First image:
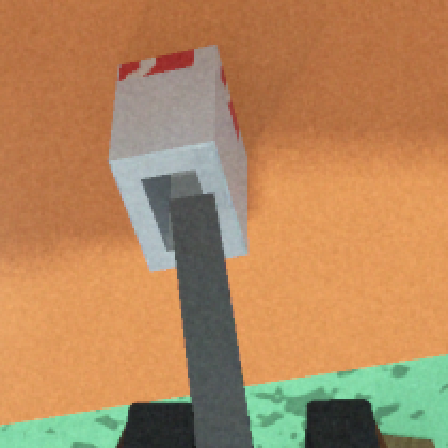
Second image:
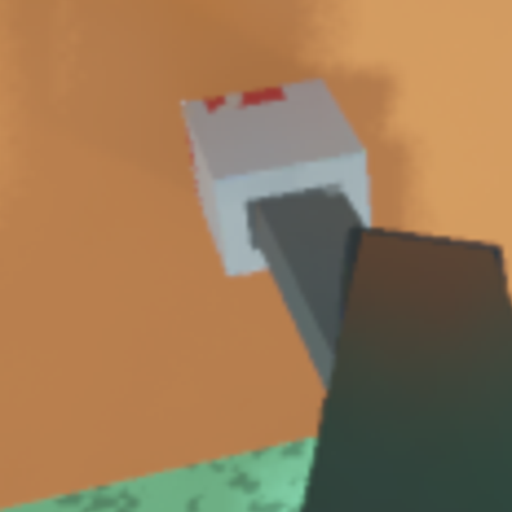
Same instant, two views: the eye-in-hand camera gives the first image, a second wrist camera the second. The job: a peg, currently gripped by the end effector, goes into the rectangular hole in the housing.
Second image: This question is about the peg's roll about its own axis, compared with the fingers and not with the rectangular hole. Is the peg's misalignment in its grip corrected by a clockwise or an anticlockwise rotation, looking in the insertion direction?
Clockwise
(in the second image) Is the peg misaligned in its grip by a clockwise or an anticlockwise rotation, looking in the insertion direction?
Anticlockwise
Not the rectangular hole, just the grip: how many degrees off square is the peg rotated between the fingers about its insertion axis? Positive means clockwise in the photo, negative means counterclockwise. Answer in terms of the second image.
-6°
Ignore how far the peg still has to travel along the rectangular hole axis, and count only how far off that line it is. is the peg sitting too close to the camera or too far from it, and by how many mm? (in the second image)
too close to the camera, 3 mm
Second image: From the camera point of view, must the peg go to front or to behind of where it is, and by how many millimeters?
To behind, 3 mm
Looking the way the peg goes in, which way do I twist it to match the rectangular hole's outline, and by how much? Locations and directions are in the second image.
Counterclockwise, 6°
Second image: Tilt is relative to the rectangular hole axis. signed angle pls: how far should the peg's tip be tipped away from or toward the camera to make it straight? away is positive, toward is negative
-6°
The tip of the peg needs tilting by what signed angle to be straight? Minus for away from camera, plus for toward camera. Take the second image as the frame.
+6°
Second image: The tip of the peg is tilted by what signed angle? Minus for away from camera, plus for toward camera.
-6°
